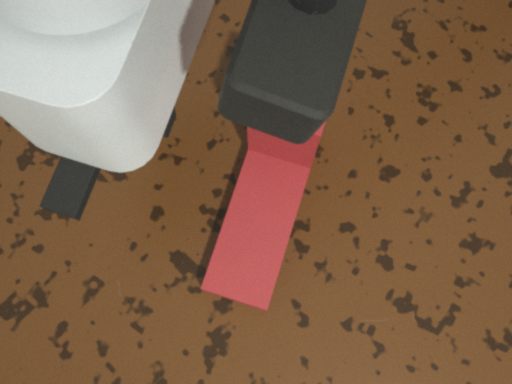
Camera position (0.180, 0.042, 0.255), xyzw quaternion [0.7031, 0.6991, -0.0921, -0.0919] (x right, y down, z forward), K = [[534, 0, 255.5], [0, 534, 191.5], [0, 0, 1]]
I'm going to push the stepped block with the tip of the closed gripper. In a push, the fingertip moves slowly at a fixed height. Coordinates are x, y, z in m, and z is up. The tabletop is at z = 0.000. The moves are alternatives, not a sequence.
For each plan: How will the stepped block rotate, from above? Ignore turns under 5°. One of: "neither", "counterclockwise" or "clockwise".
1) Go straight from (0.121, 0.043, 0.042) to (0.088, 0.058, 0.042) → neither
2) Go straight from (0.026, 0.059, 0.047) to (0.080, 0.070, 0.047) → clockwise
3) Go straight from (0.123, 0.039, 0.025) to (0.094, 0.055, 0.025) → neither
